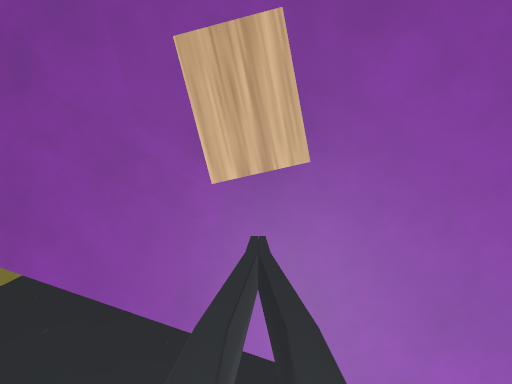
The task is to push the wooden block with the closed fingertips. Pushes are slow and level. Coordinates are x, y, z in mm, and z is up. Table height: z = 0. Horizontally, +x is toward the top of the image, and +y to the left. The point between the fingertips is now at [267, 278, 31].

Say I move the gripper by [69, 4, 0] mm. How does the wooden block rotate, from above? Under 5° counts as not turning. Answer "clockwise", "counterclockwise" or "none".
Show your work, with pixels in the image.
The push goes from [258, 252] to [252, 144].
In the image, it goes mostly up.
The center of mass is at [247, 111]. Projected to the push's height, it's at [246, 107].
The push's line passes through the center of mass.
Pushing up, through the center of mass, slides it with almost no turn.
Answer: none

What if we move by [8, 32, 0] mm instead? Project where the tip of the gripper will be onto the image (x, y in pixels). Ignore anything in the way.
[208, 241]

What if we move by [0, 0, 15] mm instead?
[258, 264]
